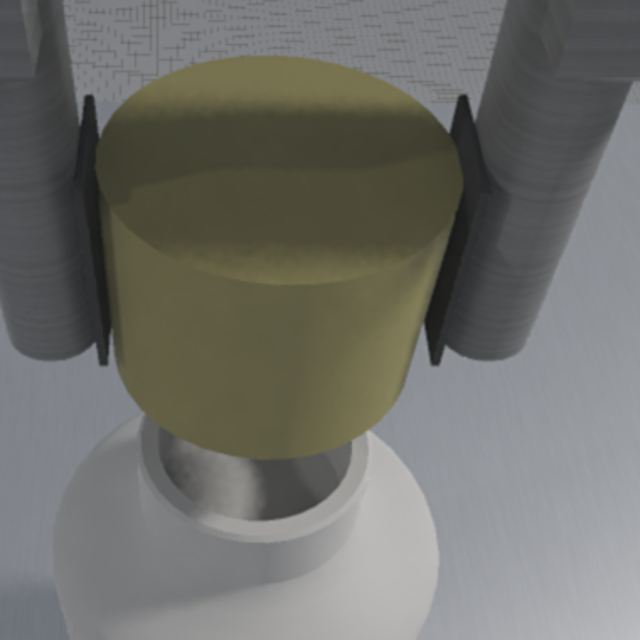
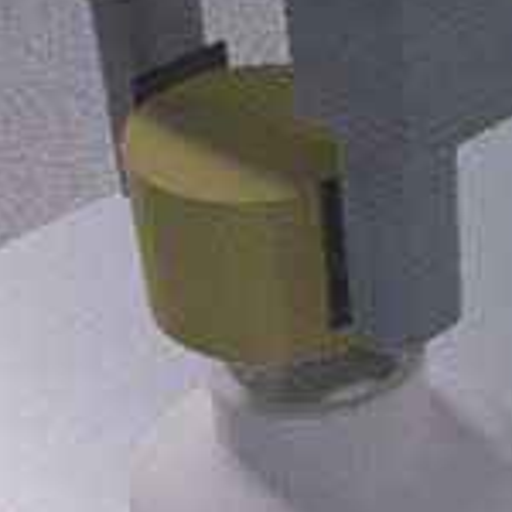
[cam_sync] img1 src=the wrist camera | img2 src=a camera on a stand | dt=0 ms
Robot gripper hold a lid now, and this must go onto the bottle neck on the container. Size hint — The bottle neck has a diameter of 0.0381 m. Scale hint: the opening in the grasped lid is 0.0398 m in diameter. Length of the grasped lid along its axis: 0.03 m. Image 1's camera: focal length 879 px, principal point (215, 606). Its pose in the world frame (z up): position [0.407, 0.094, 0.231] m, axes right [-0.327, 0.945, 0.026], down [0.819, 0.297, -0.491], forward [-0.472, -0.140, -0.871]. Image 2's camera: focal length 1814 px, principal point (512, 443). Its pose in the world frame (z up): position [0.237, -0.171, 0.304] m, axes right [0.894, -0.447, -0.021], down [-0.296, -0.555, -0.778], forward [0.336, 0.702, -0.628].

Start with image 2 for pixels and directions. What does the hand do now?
Move the lid 4.5 mm to the right and 3.2 mm away from the viewer. Then slide it straight on.
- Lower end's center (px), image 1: (261, 344)
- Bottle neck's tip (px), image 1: (255, 441)
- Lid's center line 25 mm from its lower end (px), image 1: (276, 193)
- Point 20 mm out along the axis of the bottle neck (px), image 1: (264, 348)
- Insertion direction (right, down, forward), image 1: [-0.03, 0.49, 0.87]
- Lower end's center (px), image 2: (281, 287)
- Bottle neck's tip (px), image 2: (315, 348)
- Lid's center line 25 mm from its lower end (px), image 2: (265, 154)
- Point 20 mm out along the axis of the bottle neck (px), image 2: (304, 250)
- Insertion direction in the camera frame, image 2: [0.02, 0.78, 0.63]
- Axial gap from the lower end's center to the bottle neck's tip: 15.4 mm
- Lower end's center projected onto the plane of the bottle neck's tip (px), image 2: (290, 362)
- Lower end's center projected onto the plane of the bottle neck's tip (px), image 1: (255, 415)
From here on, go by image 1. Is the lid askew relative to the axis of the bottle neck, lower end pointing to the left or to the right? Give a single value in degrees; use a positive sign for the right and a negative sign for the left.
0.0
